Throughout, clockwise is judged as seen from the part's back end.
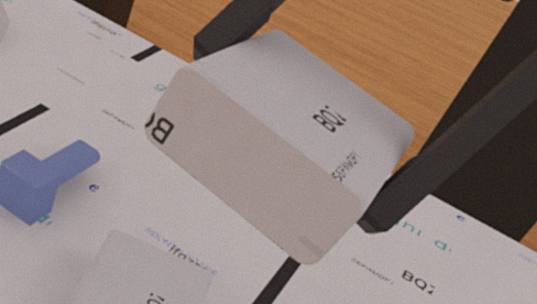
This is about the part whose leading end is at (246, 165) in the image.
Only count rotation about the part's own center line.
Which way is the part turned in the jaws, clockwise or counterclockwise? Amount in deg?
8 degrees clockwise
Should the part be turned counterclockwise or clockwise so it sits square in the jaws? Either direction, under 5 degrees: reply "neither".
counterclockwise
